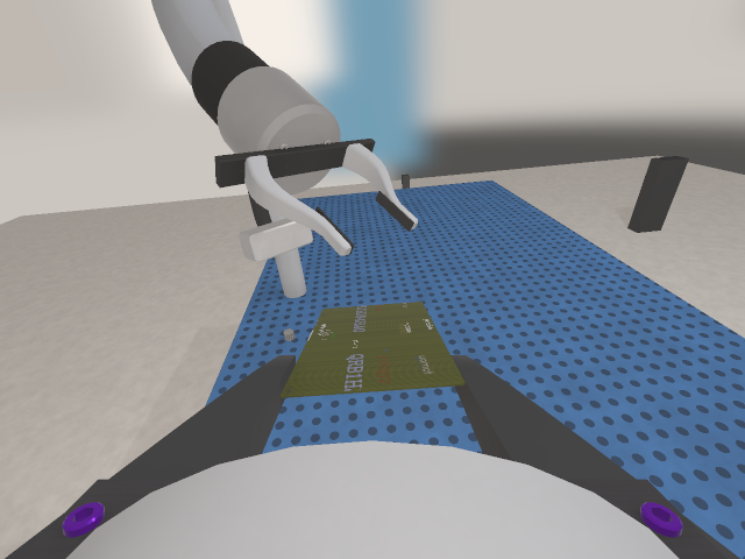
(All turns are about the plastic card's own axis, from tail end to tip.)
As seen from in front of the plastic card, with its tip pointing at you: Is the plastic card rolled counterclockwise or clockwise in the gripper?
clockwise
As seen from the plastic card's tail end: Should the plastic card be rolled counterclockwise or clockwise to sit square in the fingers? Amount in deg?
4.4° clockwise
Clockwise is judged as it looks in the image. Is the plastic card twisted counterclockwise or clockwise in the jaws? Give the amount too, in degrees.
4.4° counterclockwise
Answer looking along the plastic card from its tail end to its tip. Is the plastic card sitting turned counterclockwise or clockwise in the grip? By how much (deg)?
4.4° counterclockwise
